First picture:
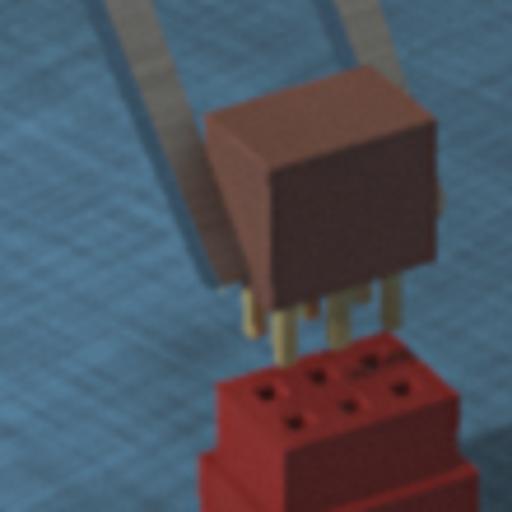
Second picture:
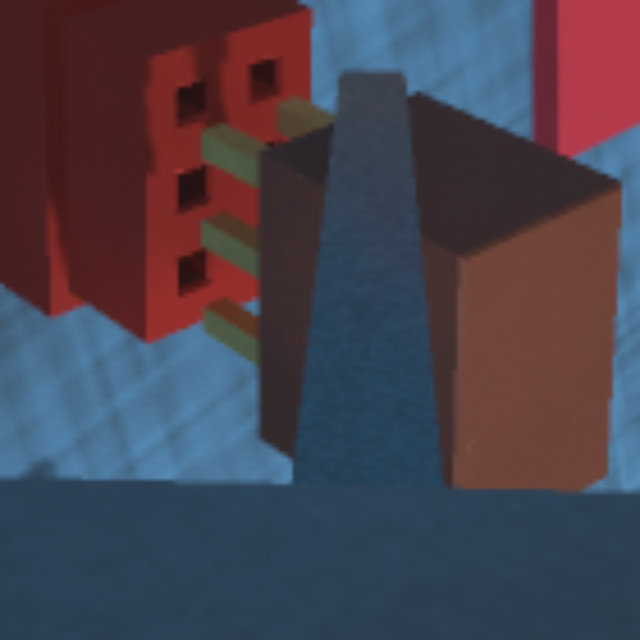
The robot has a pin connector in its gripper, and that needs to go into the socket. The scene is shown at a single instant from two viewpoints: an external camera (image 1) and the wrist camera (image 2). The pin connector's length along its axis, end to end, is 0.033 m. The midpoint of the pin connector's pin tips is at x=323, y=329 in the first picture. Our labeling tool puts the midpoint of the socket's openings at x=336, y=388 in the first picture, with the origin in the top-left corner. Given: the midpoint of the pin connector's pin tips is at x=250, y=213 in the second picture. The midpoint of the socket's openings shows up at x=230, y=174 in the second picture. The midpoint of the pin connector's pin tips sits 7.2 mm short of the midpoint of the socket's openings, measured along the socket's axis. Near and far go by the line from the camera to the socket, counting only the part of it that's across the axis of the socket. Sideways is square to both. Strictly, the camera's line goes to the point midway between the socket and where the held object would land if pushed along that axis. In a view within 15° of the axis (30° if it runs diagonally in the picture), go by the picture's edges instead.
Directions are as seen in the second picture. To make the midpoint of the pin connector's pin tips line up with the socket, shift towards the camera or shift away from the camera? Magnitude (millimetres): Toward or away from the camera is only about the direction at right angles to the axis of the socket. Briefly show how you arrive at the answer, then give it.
The second picture: tip at x=250, y=213, socket at x=230, y=174
The first picture: tip at x=323, y=329, socket at x=336, y=388
Let g be the gap along the axis, d the offset away from the second picture's camera, and s the offset downward in the second picture
s ≈ 2.1 mm
In the second picture it looks 3.0 mm out along the axis: 0.72 g + 0.7 d - 0.01 s = 3.0
In the first picture it looks 7.8 mm out along the axis: 0.83 g - 0.54 d + 0.08 s = 7.8
Solving: g = 7.2 mm, d = -3.1 mm
Answer: Away, 3.1 mm
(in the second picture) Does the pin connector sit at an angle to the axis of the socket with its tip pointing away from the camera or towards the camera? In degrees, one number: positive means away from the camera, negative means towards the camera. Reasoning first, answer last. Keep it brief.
Tip at x=250, y=213
30 mm back along its center line: x=511, y=358
If it were straight, that would be at x=511, y=358
The difference has a component of 0.0 px towards the camera
At about 7.98 px/mm, that's 0.0 / 7.98 = 0.0 mm
Its back end leans asin(0.0 / 30) = 0° that way
Answer: 0
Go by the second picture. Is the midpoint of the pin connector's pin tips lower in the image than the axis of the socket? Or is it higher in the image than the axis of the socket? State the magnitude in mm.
Lower, 2.1 mm
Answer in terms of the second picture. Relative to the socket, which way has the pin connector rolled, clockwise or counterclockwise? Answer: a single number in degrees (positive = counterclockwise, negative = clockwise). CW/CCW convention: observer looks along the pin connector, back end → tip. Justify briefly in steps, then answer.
Across its tip, its midline runs from x=249, y=113 to x=251, y=310
Matched to the socket, that would run from x=250, y=113 to x=250, y=311
So it's rolled about 1° counterclockwise
Answer: 1
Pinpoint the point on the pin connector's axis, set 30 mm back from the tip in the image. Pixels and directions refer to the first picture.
x=320, y=134
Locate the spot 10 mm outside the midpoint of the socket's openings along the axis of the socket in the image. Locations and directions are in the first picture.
x=336, y=325
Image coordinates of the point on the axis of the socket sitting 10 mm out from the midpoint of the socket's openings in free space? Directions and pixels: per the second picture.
x=305, y=214
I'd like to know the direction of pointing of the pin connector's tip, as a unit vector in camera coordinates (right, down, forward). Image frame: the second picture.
[-0.66, -0.22, 0.72]
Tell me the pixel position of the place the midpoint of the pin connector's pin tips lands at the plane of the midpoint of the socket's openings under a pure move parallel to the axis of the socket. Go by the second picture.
x=197, y=184
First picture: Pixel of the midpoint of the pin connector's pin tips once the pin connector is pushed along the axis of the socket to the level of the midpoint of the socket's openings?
x=324, y=375
